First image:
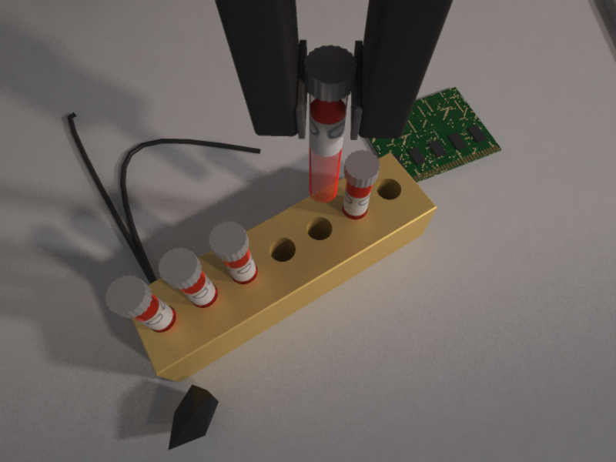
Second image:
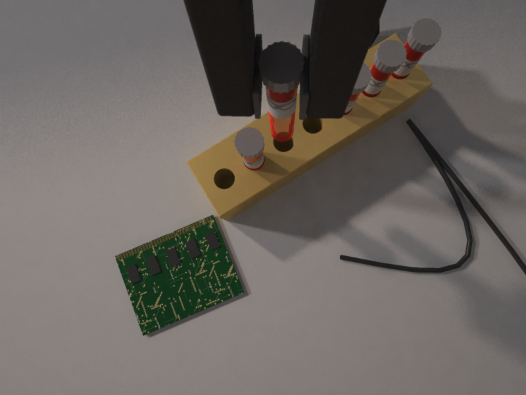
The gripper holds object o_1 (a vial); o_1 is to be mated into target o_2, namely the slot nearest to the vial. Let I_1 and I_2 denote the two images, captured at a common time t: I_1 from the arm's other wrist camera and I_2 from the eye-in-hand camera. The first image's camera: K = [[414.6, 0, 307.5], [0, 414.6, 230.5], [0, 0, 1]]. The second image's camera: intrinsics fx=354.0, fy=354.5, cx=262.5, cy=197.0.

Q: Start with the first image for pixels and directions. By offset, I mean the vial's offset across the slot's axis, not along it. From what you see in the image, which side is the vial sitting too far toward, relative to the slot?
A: The right
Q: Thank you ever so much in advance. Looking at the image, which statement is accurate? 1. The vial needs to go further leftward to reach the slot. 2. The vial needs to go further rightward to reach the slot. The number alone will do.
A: 1
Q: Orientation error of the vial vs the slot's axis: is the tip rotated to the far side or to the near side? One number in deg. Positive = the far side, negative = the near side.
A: 0.0
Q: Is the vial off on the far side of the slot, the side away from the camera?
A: Yes
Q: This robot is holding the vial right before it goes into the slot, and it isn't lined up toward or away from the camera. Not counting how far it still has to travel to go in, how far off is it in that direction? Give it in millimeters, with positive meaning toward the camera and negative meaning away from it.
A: -3 mm
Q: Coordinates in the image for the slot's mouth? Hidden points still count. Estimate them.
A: [319, 228]
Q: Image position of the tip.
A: [323, 192]
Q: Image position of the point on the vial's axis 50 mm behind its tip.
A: [327, 111]
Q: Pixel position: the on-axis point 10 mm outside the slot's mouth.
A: [319, 219]
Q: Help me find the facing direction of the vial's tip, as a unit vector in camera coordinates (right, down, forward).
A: [0.00, 0.42, 0.91]
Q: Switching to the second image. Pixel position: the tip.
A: [282, 131]
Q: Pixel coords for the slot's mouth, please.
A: [283, 141]
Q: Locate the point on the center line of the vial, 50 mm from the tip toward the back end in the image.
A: [281, 88]
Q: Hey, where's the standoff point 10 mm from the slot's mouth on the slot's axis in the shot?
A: [284, 136]
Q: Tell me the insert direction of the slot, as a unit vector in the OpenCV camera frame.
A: [0.04, 0.13, 0.99]
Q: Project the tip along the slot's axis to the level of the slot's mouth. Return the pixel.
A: [281, 147]
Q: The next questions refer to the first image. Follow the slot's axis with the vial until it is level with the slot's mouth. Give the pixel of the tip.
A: [322, 222]
